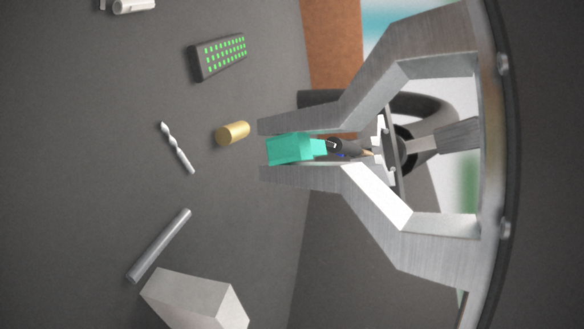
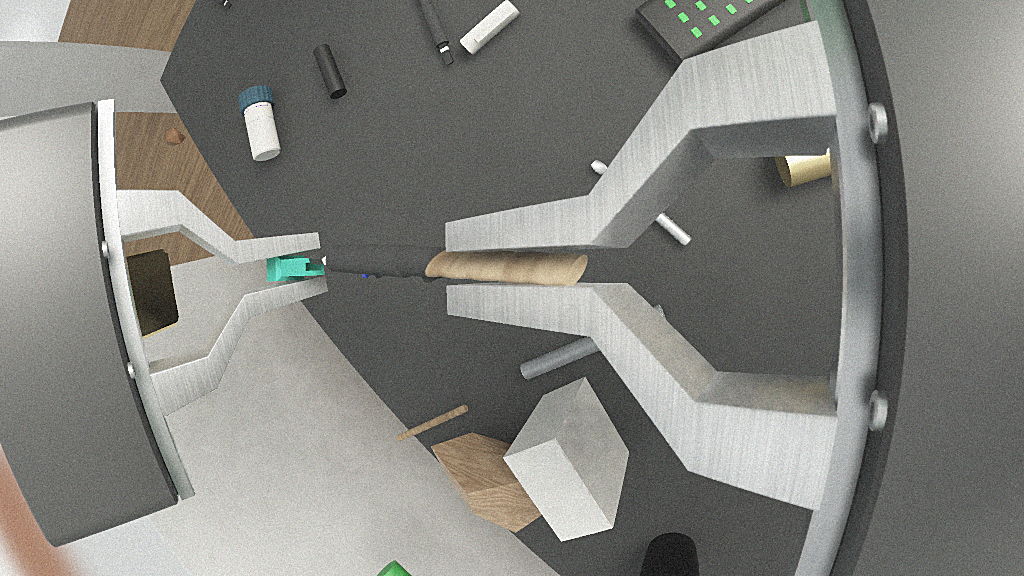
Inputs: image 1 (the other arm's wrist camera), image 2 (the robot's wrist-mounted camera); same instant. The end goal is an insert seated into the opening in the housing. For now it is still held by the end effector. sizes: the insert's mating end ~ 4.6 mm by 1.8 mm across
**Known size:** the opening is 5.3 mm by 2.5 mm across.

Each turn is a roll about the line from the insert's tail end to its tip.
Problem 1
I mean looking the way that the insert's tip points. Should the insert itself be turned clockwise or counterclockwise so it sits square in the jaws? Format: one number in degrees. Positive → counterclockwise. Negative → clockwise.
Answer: -30

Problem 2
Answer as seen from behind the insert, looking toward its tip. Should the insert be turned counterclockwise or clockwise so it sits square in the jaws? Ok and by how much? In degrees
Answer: clockwise, 30 degrees
